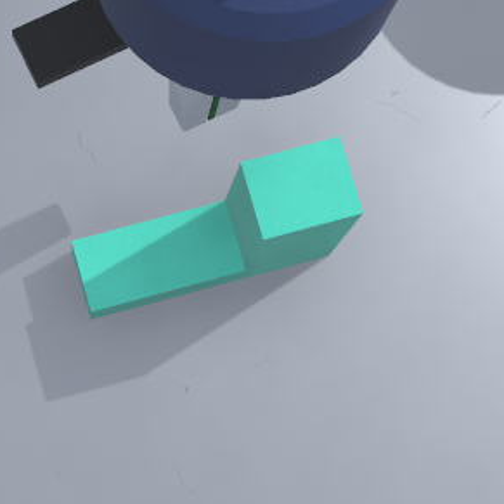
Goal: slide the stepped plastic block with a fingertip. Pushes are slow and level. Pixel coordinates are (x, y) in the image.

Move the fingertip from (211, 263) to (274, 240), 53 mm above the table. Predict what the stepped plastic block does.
It slides, and turns counterclockwise by about 15° (seen from above).
